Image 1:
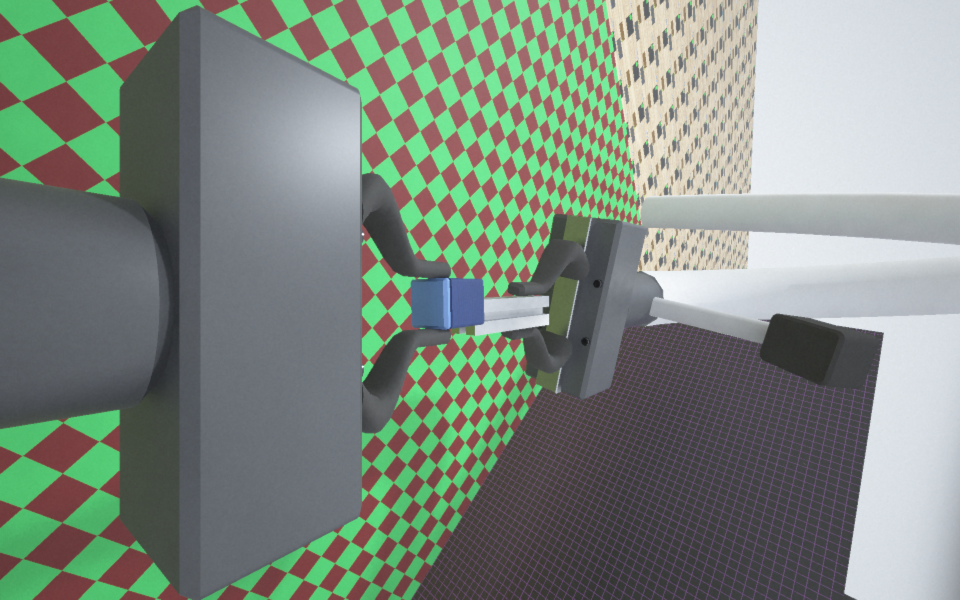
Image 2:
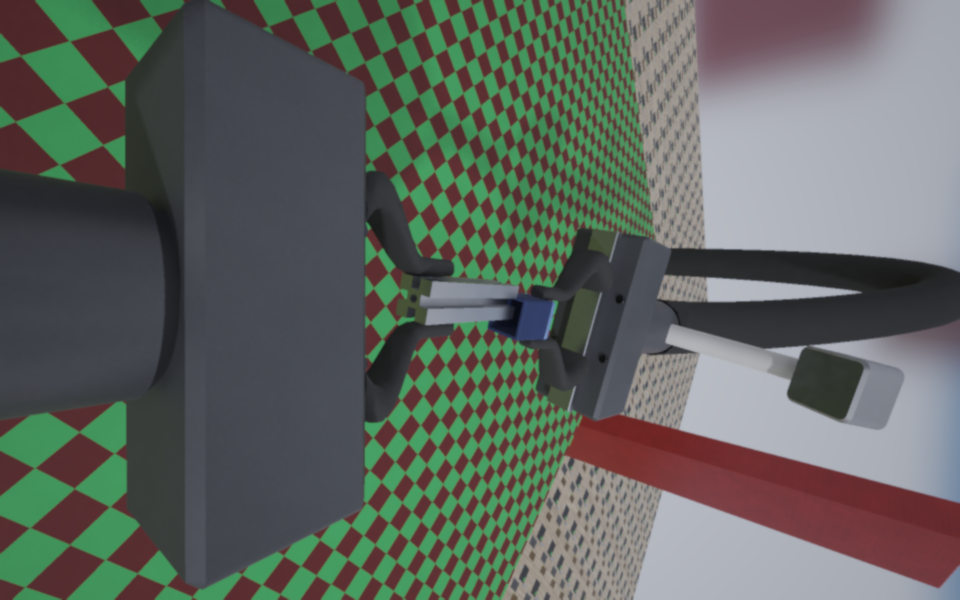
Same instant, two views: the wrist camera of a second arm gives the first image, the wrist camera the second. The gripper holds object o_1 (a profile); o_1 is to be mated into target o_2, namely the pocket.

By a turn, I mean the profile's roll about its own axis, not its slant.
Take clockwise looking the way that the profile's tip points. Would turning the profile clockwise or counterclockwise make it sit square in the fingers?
Counterclockwise
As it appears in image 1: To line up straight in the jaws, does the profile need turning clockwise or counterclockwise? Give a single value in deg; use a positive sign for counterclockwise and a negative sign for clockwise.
-12.6
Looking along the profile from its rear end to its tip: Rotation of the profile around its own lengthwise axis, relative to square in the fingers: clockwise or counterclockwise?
Clockwise
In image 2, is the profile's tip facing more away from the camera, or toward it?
Away
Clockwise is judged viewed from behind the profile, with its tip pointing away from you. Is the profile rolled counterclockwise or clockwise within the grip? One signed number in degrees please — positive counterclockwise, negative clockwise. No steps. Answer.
-12.6
